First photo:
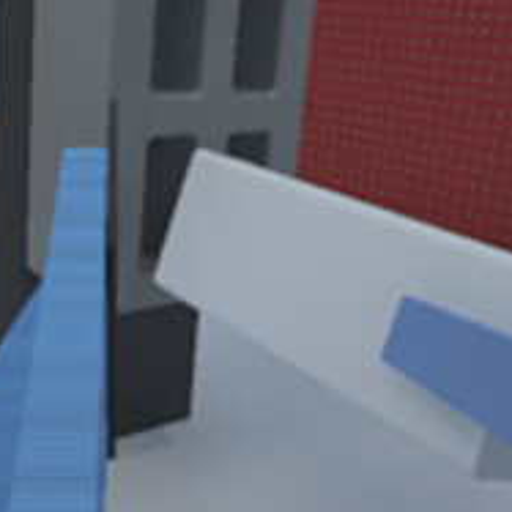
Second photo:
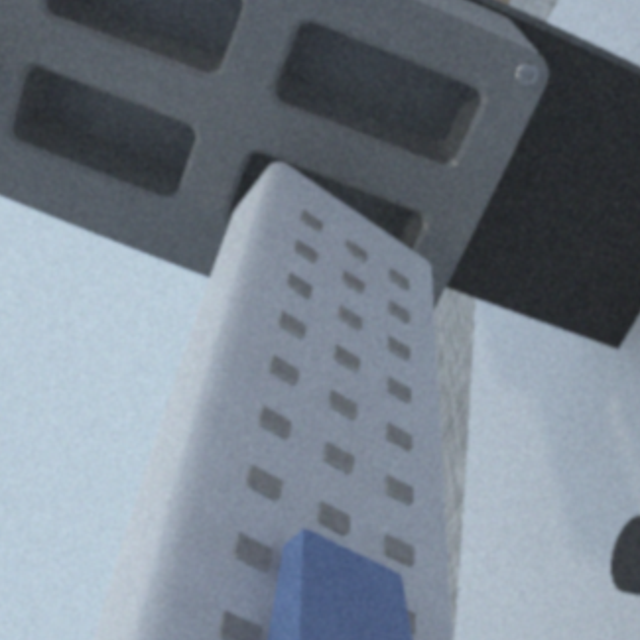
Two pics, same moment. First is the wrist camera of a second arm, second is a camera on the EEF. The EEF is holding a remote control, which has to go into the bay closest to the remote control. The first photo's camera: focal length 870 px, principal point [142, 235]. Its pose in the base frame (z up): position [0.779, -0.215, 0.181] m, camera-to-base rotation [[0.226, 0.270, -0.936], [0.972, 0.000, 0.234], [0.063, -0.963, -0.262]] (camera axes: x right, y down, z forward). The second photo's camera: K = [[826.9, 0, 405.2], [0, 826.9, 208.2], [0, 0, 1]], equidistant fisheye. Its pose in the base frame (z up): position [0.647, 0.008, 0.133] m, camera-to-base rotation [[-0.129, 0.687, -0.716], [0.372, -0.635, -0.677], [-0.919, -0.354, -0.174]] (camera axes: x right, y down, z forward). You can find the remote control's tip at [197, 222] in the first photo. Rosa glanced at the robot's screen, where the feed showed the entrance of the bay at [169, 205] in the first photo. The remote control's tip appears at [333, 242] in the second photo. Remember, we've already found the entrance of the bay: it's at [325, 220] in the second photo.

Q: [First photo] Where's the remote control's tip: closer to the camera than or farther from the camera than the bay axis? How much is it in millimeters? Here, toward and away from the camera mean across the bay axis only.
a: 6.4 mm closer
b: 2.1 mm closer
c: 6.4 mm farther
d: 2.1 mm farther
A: d
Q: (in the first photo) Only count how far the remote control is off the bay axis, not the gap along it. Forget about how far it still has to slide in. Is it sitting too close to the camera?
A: No
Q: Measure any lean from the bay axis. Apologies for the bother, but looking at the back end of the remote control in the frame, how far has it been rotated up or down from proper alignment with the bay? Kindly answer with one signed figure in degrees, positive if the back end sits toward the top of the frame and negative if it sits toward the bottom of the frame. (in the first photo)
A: -3°
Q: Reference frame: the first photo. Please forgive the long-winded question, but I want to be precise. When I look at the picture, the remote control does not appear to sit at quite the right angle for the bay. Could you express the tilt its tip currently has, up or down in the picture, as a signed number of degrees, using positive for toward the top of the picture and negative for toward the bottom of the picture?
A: +3°
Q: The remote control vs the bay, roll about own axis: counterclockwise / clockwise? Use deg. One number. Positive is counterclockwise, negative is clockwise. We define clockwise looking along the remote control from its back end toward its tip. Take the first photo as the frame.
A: -15
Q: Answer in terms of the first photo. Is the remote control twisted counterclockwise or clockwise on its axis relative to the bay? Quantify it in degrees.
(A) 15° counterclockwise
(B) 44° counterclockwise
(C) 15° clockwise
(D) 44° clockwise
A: C
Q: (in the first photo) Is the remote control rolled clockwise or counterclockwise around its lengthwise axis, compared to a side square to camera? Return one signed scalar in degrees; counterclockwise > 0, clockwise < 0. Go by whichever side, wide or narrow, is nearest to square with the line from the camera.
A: 9
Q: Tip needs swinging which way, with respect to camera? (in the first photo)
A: Toward the camera.
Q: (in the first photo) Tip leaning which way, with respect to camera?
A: Away from the camera.
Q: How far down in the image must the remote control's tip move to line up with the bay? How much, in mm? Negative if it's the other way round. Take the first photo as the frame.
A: -1.8
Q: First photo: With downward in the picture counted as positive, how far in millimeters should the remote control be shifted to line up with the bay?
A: -1.8 mm
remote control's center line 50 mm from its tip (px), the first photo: [298, 269]
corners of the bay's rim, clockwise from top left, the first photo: [148, 138], [198, 135], [187, 268], [139, 275]
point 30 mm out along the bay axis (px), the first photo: [228, 227]
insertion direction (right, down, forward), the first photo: [-0.58, -0.25, 0.77]
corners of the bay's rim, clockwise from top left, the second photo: [250, 149], [428, 218], [395, 286], [224, 222]
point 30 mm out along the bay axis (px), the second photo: [316, 276]
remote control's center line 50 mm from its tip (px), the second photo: [314, 382]
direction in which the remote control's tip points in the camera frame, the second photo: [-0.01, -0.47, 0.88]
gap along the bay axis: 13.7 mm
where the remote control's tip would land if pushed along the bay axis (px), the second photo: [336, 219]
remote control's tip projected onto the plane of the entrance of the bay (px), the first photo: [171, 212]
